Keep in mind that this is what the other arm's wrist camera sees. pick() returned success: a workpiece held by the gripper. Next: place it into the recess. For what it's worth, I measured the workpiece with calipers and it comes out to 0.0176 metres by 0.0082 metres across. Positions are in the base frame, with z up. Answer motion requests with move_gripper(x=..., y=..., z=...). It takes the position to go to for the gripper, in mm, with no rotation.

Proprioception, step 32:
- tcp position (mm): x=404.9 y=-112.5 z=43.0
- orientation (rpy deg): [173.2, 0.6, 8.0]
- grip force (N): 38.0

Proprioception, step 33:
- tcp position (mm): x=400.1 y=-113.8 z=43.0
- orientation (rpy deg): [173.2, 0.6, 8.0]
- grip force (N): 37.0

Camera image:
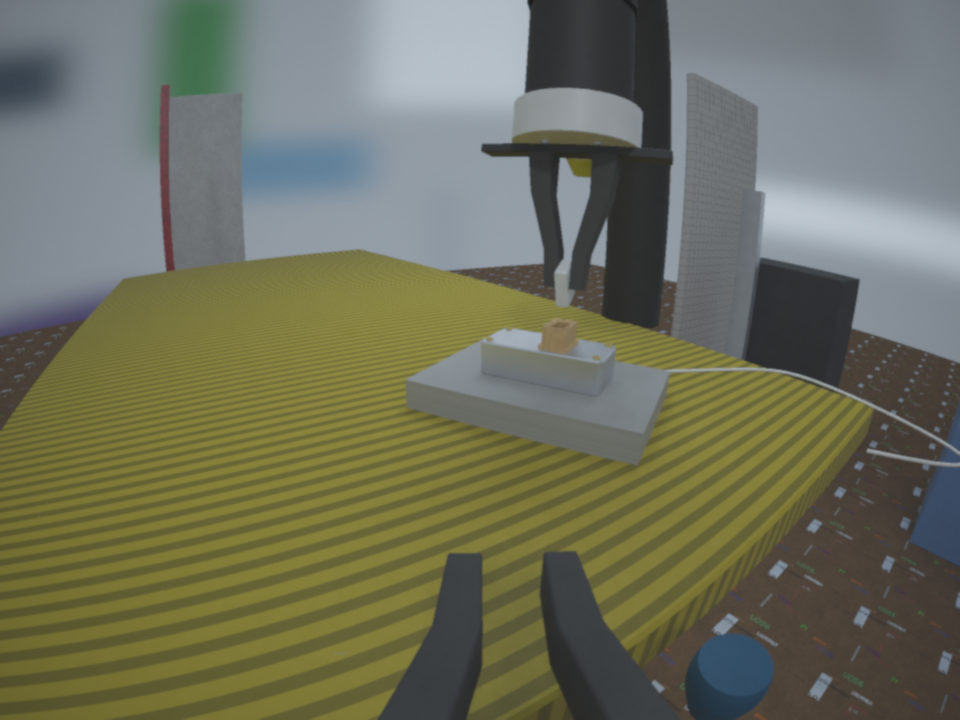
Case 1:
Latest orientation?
[173.2, 0.6, 8.0]
